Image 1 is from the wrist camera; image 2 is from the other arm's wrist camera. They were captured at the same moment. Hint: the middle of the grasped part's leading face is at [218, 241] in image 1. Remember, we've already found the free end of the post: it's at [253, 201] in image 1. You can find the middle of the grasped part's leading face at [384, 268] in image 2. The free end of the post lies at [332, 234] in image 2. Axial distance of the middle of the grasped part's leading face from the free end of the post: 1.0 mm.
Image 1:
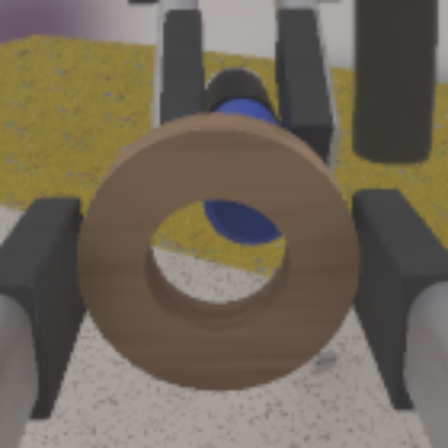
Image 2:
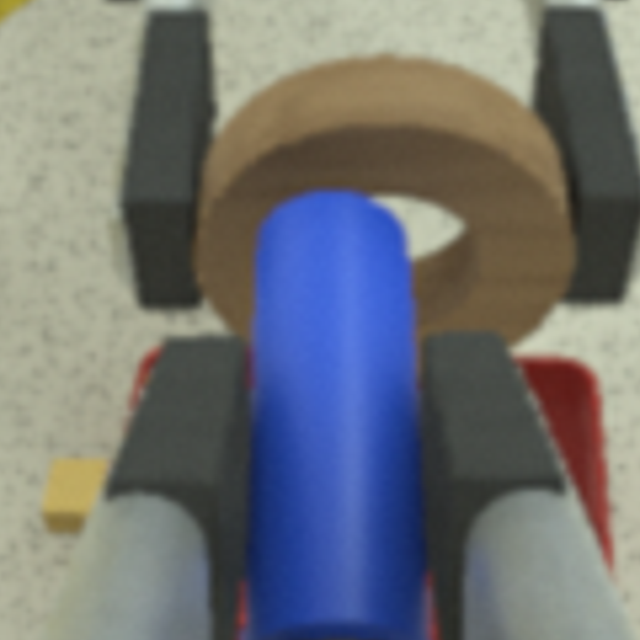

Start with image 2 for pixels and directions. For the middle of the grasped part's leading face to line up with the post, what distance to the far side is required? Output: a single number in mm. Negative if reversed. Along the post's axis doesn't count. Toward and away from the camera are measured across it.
-7.9
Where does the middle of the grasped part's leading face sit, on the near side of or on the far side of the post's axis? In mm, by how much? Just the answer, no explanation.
7.9 mm to the far side
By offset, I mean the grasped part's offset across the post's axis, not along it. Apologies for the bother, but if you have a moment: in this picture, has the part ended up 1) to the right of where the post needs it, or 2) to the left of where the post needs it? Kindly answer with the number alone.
1
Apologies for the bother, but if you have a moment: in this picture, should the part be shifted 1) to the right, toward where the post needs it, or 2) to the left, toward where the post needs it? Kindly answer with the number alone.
2
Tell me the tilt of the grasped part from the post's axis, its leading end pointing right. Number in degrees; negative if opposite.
-1.2
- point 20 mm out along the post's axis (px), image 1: [259, 235]
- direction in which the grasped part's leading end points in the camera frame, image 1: [0.01, -0.38, 0.93]
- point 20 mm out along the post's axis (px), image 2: [331, 133]
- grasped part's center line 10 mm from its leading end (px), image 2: [383, 217]
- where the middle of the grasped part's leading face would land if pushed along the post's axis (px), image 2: [384, 273]
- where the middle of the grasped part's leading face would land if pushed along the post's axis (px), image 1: [218, 239]
